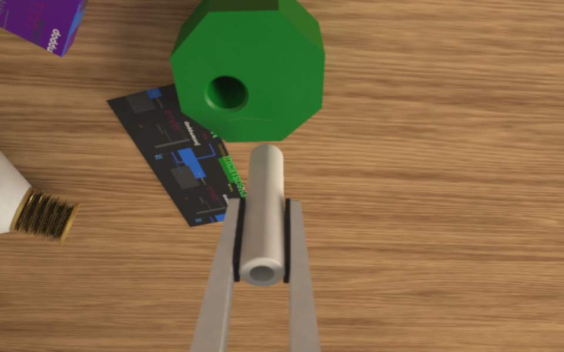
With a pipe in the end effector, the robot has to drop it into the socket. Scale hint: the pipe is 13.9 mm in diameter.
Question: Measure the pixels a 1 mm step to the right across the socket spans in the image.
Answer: 2.4
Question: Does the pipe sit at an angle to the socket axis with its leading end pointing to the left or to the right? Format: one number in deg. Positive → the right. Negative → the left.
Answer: 1
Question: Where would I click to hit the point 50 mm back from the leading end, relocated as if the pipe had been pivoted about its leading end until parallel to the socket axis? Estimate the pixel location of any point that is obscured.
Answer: [265, 259]
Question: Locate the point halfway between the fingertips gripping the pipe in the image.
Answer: [265, 208]
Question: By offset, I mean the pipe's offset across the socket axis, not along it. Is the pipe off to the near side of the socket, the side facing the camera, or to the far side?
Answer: far
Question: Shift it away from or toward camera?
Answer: Toward
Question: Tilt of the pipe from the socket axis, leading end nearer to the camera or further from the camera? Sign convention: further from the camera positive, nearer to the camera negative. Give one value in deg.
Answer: 5
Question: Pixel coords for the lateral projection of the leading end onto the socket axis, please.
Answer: [222, 120]
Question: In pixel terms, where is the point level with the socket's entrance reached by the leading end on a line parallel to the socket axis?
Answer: [266, 130]
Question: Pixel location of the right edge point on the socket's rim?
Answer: [245, 96]
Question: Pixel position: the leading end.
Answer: [266, 157]
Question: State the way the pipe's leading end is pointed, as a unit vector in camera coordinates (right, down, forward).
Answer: [-0.01, -0.62, 0.79]
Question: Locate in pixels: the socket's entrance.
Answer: [226, 94]
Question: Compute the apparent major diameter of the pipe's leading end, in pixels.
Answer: 33 px
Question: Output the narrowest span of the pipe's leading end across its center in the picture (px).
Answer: 27 px
